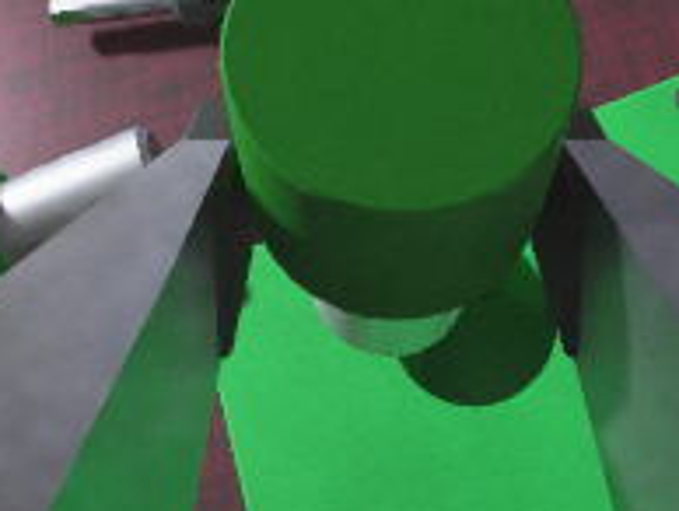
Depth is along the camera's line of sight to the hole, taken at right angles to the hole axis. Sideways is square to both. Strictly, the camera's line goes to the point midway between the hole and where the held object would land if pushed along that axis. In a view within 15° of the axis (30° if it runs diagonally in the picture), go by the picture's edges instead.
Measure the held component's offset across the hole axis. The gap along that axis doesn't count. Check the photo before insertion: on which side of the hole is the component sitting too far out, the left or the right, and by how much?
The left, 9.4 mm
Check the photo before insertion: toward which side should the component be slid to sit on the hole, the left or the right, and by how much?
The right, 9.4 mm
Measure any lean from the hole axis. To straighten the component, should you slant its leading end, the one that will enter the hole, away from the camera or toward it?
toward
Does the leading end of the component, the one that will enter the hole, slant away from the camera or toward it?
away
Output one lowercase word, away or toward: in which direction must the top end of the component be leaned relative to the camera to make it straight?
away
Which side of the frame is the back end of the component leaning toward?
Right
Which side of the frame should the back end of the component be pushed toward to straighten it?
Left
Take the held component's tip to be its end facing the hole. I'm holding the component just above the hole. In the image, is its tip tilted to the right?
No
